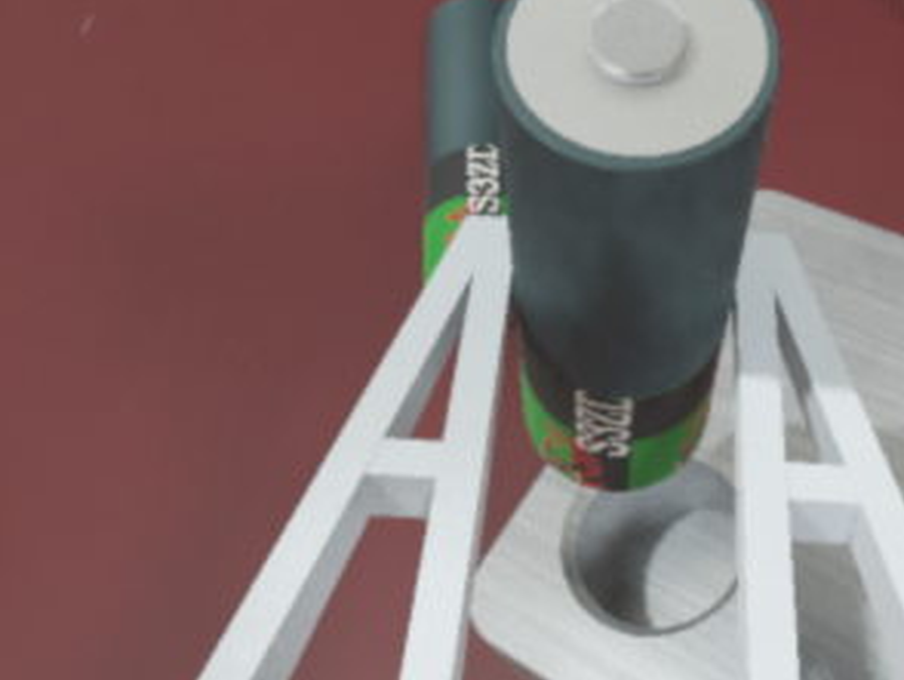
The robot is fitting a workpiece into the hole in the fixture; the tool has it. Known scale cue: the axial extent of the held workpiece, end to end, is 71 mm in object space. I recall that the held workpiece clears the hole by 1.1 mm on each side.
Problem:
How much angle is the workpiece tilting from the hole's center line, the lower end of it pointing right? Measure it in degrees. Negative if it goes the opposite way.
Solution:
-18
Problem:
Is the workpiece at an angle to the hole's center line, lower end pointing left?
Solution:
Yes
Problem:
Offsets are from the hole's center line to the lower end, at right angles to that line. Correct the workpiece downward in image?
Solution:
Yes
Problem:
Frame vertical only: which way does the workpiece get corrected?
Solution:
Toward the bottom
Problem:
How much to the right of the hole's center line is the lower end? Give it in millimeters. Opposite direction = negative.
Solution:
4
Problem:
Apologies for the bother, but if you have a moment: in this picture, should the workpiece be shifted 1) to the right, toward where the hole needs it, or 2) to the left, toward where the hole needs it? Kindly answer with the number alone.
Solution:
2
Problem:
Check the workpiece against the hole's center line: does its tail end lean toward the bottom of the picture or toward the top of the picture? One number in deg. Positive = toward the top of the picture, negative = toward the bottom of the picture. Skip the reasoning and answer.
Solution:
-8
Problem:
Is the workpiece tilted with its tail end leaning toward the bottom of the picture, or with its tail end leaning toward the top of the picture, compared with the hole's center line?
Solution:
Down
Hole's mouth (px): (657, 533)
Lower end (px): (616, 402)
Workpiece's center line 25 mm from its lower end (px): (622, 308)
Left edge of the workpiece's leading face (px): (524, 404)
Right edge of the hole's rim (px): (744, 522)
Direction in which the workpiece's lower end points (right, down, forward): [-0.02, 0.55, 0.83]
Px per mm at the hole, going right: 7.5
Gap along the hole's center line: 31 mm
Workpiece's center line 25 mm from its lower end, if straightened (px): (546, 285)
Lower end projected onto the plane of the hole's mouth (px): (684, 514)
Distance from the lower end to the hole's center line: 4 mm
